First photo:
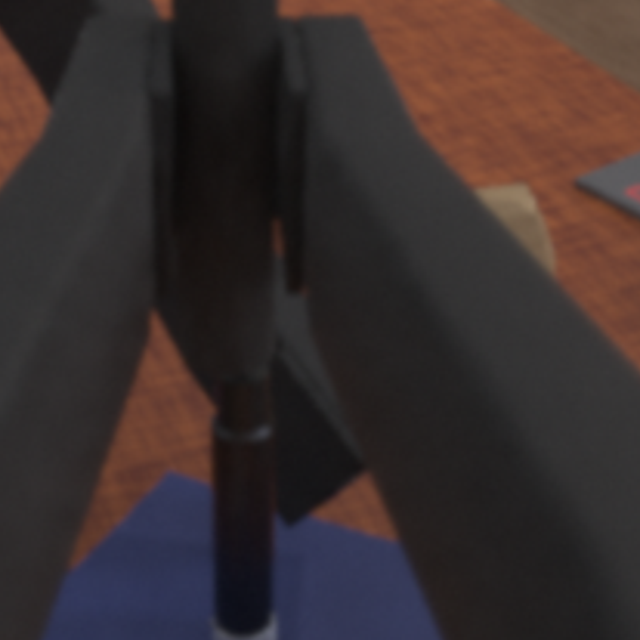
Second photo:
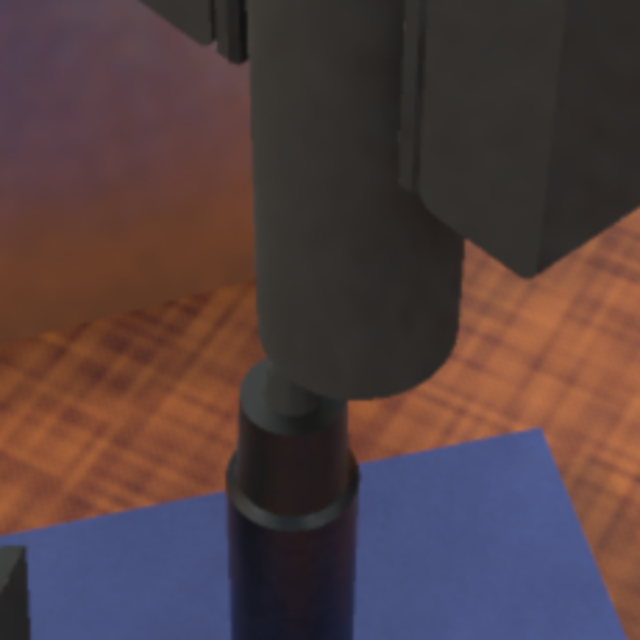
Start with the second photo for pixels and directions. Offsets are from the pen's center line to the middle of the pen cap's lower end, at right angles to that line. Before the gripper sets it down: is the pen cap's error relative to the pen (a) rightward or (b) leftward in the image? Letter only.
a

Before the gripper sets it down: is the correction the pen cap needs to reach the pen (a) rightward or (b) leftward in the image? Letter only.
b

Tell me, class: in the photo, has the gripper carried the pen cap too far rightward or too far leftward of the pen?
It has carried it too far rightward.

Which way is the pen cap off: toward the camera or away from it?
Away from the camera, 0.8 mm.

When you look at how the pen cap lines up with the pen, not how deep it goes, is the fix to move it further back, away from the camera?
No

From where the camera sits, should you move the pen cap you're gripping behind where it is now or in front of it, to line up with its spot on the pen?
In front
